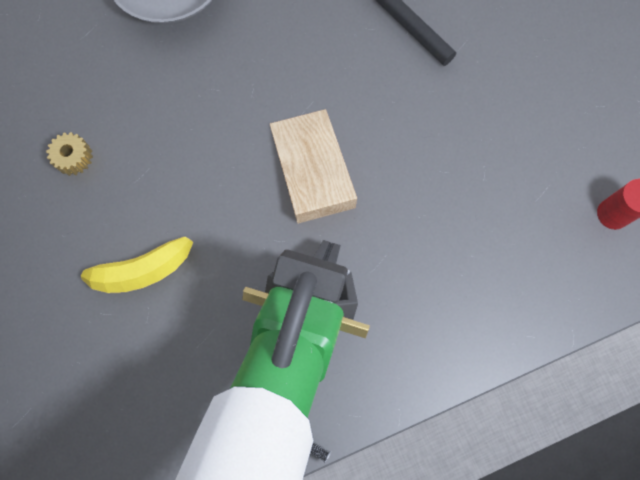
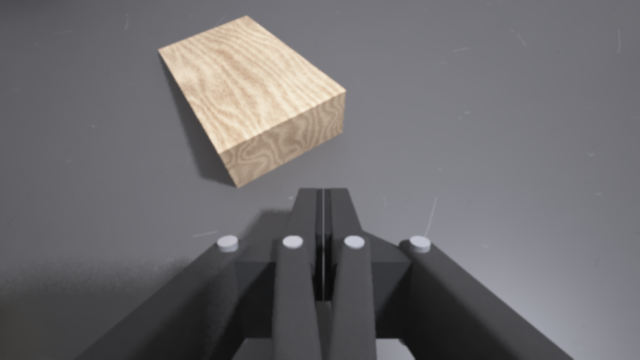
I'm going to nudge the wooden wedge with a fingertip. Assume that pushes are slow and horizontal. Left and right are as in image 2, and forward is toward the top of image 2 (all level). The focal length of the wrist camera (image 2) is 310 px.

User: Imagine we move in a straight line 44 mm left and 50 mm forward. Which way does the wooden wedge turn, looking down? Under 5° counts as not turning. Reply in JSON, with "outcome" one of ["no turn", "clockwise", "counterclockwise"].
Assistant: {"outcome": "clockwise"}

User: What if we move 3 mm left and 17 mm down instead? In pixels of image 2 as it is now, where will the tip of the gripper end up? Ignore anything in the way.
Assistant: [315, 232]

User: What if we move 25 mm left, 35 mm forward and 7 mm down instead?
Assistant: [265, 148]
